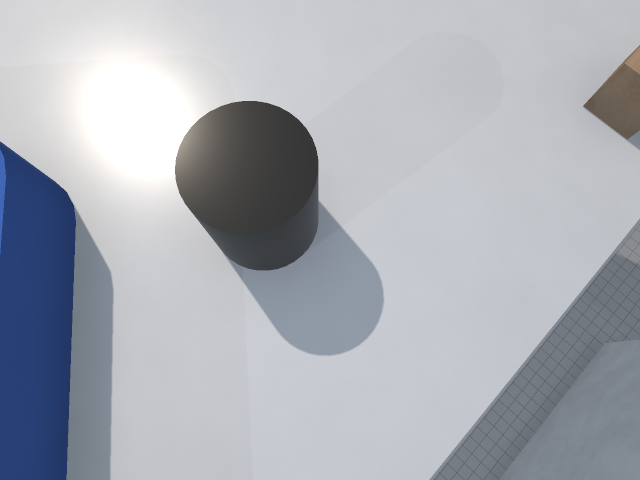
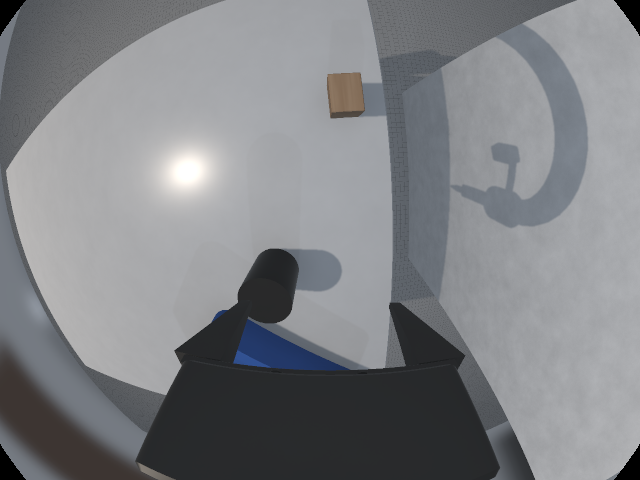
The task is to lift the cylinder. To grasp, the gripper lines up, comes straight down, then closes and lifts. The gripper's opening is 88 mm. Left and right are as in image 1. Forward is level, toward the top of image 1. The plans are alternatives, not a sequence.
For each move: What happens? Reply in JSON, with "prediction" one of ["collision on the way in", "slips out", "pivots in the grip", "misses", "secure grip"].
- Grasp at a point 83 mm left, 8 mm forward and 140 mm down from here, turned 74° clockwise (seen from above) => {"prediction": "collision on the way in"}
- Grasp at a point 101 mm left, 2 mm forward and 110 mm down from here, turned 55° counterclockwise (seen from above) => {"prediction": "secure grip"}
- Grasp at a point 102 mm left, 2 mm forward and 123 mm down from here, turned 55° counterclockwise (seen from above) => {"prediction": "secure grip"}
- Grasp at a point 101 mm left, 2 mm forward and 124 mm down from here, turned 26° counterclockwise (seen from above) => {"prediction": "secure grip"}
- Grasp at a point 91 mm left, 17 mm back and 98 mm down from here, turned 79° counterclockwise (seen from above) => {"prediction": "misses"}
